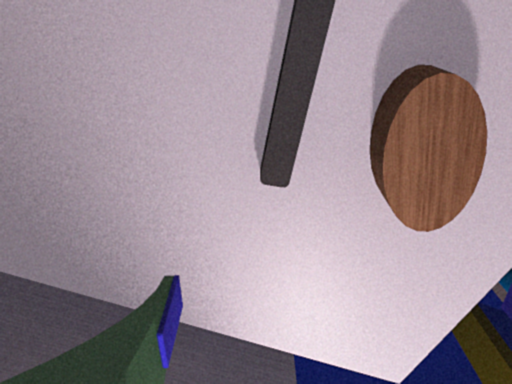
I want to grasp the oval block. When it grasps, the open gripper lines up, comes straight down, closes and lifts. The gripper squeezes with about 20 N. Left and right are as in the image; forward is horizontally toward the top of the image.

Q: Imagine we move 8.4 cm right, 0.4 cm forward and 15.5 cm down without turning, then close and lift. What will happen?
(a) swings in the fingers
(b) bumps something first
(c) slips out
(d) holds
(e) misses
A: d

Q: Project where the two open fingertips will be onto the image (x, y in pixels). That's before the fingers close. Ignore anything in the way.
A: [343, 126] and [491, 126]

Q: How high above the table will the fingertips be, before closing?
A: 1.3 cm
